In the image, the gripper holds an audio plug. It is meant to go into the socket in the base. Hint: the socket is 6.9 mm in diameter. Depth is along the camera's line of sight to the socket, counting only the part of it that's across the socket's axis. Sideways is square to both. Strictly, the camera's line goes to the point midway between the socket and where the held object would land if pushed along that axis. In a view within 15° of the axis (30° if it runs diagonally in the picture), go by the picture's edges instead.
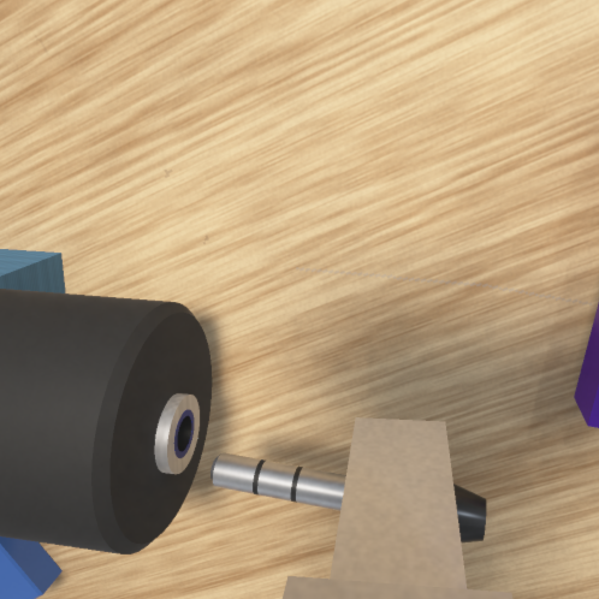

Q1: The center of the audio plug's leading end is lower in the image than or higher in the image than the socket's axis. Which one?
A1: Lower
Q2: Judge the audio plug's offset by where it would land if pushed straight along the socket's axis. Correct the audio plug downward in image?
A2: No
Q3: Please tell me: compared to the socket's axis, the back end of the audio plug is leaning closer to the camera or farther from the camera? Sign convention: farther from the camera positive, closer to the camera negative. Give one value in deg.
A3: -1
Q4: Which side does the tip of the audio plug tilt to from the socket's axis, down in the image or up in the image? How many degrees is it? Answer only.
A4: 3° up
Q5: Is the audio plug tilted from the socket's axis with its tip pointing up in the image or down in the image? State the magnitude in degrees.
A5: 3° up
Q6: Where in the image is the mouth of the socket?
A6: (184, 433)
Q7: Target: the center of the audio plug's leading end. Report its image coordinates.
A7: (215, 468)
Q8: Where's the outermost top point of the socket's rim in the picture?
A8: (188, 415)
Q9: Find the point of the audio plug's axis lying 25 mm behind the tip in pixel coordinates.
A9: (338, 492)
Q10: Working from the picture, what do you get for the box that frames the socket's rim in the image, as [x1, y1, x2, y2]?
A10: [176, 415, 191, 451]
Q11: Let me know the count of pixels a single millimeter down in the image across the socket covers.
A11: 5.3
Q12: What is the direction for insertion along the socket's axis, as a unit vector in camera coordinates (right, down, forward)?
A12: [-0.99, -0.06, 0.15]
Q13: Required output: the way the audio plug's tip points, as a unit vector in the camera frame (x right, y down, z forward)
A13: [-0.98, -0.11, 0.19]
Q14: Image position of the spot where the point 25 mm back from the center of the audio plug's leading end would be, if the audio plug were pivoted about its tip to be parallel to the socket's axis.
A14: (340, 483)
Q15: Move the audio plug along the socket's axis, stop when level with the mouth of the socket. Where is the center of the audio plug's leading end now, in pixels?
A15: (182, 464)
